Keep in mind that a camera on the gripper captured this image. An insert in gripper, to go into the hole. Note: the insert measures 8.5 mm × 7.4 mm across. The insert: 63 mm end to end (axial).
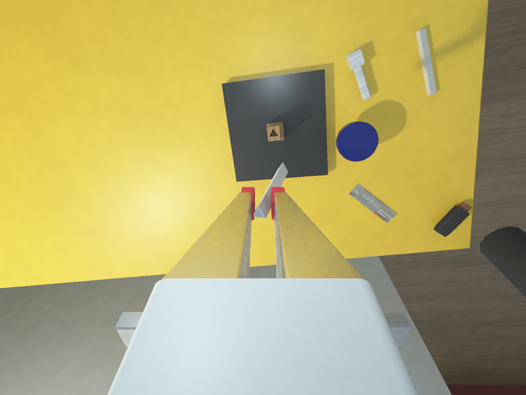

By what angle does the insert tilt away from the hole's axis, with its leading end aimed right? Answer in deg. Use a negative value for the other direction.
9

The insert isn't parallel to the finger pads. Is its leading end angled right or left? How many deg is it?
16 deg right

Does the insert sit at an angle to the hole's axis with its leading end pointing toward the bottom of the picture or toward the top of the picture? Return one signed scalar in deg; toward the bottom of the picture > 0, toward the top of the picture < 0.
-12

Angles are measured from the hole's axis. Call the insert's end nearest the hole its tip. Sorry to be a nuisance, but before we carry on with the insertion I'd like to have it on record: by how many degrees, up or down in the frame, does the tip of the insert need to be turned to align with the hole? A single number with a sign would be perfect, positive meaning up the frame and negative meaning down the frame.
-12°

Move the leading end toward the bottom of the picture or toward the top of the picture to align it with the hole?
up

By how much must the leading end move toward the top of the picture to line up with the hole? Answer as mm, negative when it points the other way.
17.8

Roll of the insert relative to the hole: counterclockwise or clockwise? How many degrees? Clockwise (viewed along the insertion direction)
Hard to tell from this view: somewhere between 12 deg clockwise and 16 deg counterclockwise. A closer look or another angle would help.

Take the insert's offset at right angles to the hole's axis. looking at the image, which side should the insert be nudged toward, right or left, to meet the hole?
left
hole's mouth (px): (273, 133)
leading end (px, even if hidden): (282, 167)
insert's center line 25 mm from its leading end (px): (274, 182)
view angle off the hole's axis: 8 deg
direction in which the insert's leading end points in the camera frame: [0.28, -0.51, 0.81]
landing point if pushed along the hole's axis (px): (287, 151)
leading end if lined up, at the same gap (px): (264, 143)
